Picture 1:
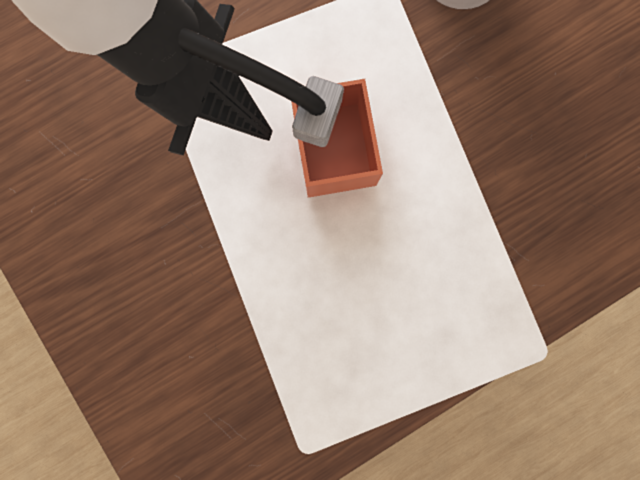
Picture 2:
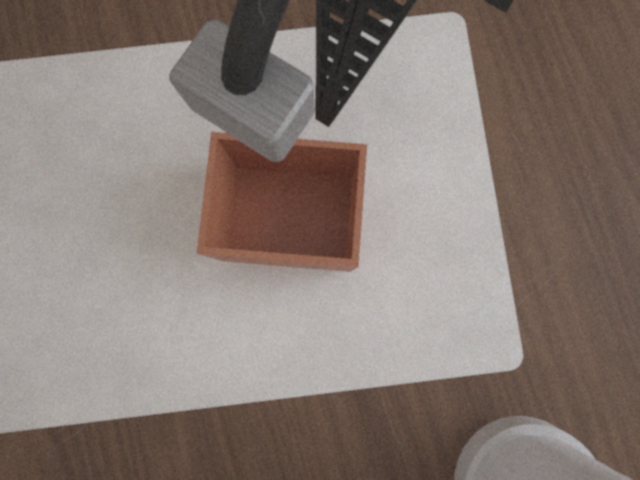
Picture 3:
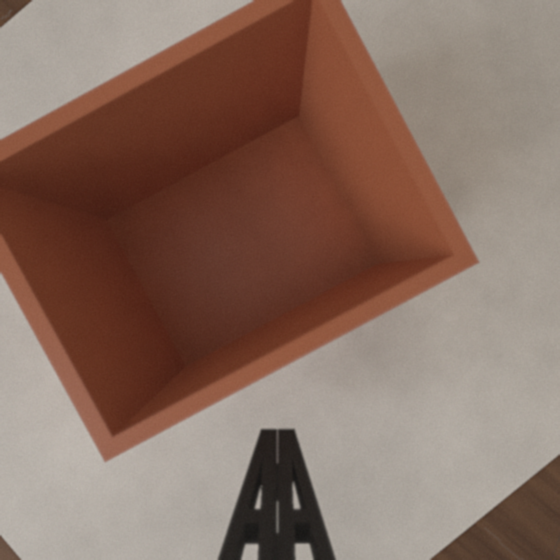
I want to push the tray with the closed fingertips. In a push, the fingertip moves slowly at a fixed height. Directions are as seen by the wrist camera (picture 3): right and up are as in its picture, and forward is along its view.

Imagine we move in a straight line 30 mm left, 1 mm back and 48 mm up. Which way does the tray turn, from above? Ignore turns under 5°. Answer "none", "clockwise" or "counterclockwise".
clockwise

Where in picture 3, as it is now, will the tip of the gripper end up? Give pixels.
[181, 287]

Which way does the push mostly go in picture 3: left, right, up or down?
up

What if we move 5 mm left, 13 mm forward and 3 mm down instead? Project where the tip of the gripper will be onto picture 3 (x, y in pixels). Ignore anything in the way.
[265, 429]

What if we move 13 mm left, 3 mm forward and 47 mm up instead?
[238, 290]

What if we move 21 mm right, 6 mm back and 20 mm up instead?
[347, 380]
